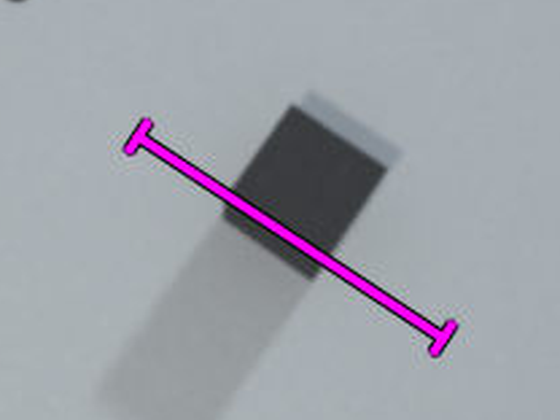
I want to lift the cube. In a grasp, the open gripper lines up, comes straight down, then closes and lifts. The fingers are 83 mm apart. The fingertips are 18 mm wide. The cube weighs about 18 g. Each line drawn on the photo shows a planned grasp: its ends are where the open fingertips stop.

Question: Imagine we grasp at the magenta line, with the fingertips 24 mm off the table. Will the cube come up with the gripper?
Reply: Yes.
